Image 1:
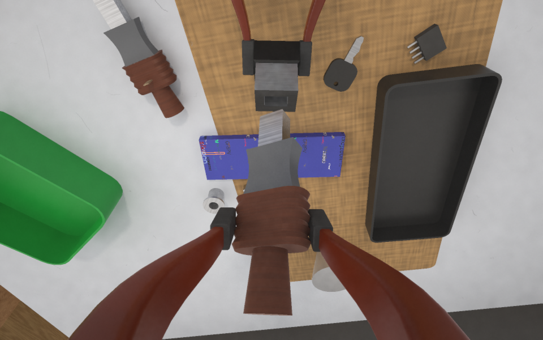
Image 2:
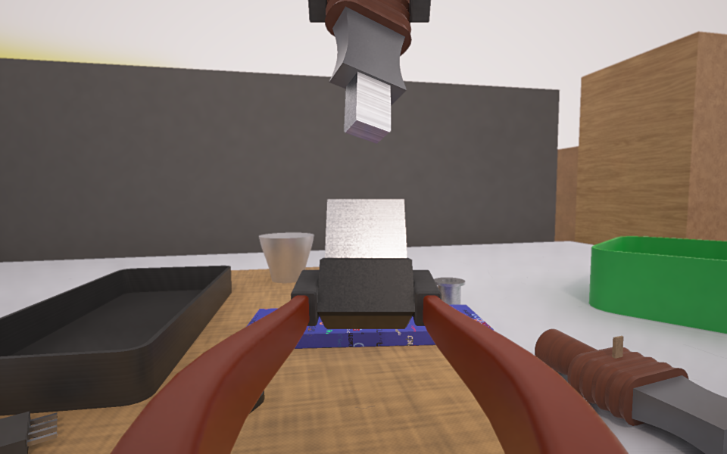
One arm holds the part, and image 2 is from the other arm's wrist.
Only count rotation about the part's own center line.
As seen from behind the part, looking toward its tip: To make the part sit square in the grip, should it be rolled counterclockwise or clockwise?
Clockwise

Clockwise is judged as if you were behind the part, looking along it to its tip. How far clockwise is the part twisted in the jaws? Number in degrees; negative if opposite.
-29

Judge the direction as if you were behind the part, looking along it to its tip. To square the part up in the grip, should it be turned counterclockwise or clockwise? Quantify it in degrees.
Clockwise, 29°

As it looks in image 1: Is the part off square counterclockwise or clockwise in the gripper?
Counterclockwise
